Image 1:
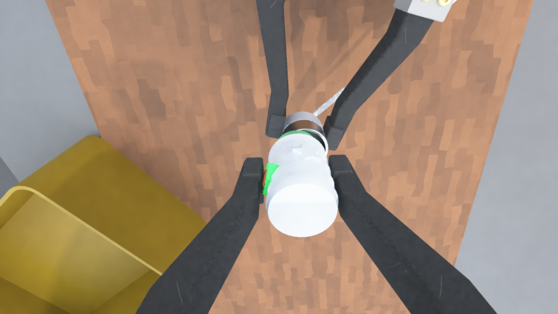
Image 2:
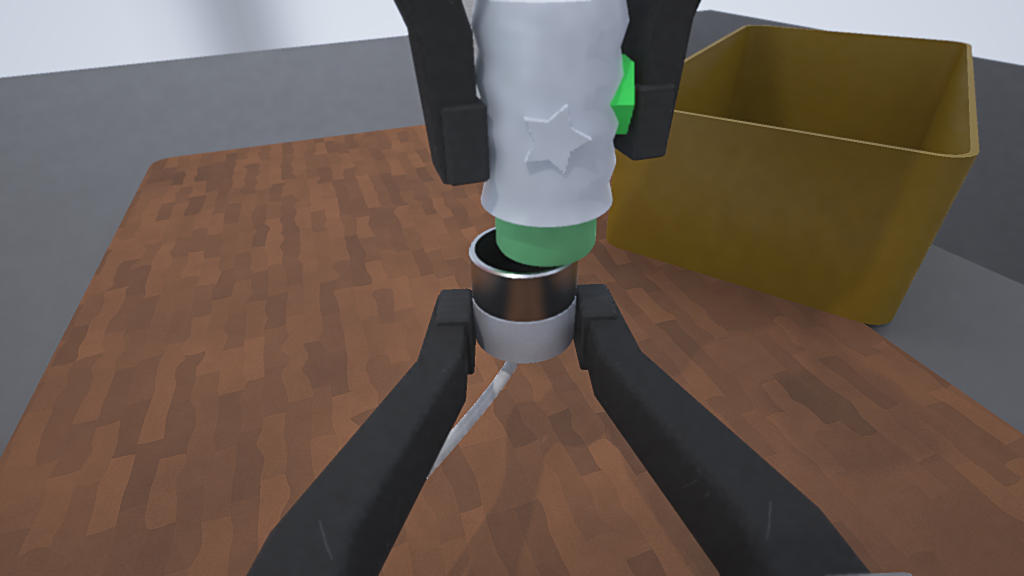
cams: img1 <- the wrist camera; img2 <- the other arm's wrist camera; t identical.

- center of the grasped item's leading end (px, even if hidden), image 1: (296, 148)
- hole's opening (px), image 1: (304, 150)
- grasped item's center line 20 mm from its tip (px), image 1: (298, 169)
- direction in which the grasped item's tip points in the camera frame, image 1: [0.00, -0.50, 0.87]
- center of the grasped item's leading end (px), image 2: (545, 242)
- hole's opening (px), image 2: (523, 246)
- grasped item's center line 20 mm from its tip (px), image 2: (546, 156)
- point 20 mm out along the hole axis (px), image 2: (522, 162)
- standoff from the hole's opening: 1 mm
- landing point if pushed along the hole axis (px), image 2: (545, 247)
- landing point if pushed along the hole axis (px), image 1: (295, 147)
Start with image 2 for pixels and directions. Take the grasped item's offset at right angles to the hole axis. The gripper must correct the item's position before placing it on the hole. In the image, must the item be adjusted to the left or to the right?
To the left
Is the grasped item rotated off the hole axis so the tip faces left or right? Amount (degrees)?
0°
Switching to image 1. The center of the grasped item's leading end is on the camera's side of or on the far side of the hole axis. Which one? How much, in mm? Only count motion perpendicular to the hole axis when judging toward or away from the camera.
2 mm to the camera's side
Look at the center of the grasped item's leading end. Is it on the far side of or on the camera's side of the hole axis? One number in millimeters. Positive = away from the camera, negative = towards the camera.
-2
